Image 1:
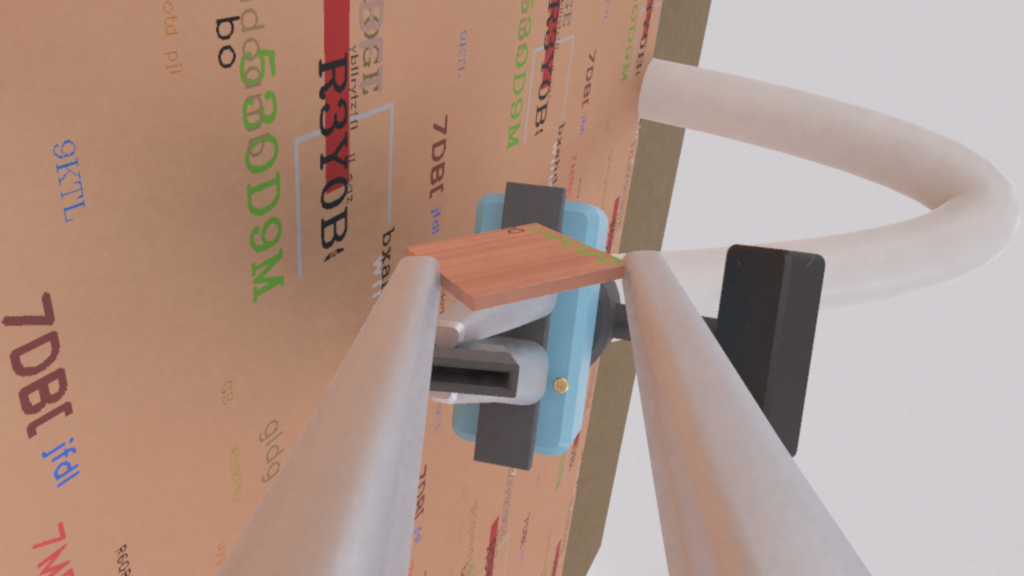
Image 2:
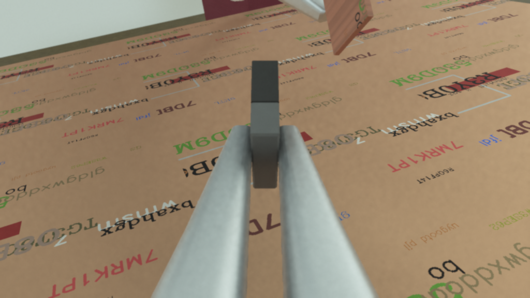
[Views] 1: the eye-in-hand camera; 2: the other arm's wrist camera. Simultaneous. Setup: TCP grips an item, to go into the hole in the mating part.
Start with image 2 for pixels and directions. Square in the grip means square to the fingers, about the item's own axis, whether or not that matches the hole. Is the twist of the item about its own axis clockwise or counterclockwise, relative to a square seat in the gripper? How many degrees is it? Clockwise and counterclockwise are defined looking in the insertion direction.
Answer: Counterclockwise, 4°
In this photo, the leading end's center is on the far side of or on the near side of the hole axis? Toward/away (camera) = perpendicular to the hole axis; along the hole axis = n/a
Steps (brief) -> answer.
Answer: Image 2: leading end at (352, 37), hole at (264, 94)
Image 1: leading end at (473, 240), hole at (448, 375)
Let g be the gap along the axis, d the offset away from image 2's camera, and s the offset to the right in image 2
s ≈ 28.4 mm
In image 2 it looks 18.7 mm out along the axis: 0.78 g - 0.62 d + 0.09 s = 18.7
In image 1 it looks 10.4 mm across the axis (right is positive): -0.86 d + 0.51 s = 10.4
Solving: g = 24.5 mm, d = 4.7 mm
Answer: Far side
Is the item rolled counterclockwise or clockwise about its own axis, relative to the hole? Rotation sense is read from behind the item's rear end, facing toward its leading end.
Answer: Counterclockwise
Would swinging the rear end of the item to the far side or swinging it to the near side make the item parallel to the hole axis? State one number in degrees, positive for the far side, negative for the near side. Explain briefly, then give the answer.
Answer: Leading end at (352, 37)
10 mm back along its center line: (346, 11)
If it were straight, that would be at (349, 16)
The difference has a component of 7.0 px to the near side
At about 2.34 px/mm, that's 7.0 / 2.34 = 3.0 mm
Its rear end leans asin(3.0 / 10) = 17° that way, so its leading end points to the far side
Answer: 17
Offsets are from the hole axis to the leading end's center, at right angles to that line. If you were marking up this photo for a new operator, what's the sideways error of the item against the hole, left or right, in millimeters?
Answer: Right, 28.4 mm
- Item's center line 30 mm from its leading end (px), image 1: (548, 283)
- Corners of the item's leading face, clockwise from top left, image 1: (405, 246), (535, 222), (536, 234), (406, 258)
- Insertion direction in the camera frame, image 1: [-0.14, -0.10, 0.99]
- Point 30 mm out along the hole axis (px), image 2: (265, 24)
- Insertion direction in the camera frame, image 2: [0.00, 0.85, -0.53]
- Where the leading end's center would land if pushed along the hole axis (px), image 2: (361, 95)
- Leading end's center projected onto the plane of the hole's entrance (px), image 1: (462, 235)
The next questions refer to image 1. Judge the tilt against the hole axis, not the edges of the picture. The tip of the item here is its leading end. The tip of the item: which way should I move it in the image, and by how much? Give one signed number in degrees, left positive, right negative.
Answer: -15°
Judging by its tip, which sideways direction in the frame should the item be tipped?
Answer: Right
